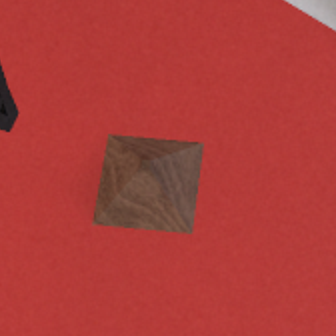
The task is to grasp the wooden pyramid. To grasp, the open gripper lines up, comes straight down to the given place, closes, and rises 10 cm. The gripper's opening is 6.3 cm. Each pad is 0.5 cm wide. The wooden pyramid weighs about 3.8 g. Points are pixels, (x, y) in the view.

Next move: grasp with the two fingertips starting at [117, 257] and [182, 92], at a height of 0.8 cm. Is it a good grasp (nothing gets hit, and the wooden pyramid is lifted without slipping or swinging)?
No
